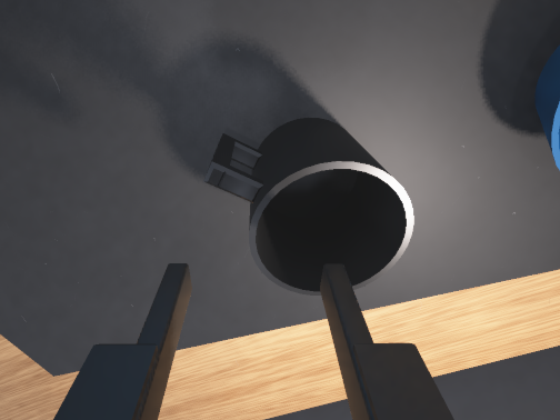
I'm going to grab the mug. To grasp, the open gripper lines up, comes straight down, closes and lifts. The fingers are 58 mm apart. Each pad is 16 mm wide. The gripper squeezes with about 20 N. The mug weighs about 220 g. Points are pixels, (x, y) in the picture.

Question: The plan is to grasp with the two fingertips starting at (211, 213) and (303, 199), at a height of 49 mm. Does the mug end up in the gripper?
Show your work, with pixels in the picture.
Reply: Way in: clear.
The fingers overlap it by 35 mm from their tips.
Width at the pads: 5 mm
Once gripped, the pads press on it head-on.
Weight: about 220 g
Center of mass: (306, 191), 35 mm horizontally from the middle of where it's gripped
The pads can hold that.
Answer: Yes.
